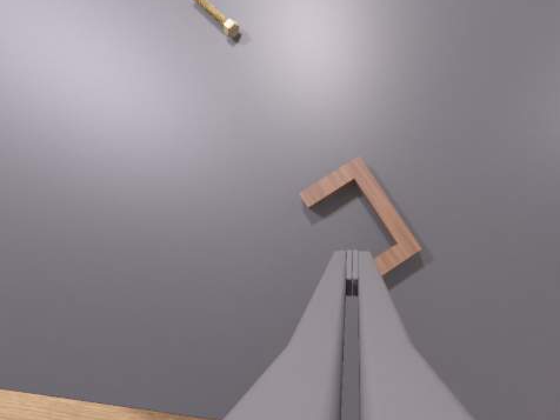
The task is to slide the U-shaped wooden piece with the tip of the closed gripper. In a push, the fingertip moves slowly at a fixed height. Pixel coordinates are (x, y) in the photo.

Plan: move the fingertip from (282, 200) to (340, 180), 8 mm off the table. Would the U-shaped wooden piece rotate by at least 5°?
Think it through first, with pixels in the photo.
In the photo, it goes mostly right.
The center of mass is at (367, 216).
The push's line passes above the center of mass.
Pushing right, above the center of mass, turns it clockwise.
Answer: Yes.
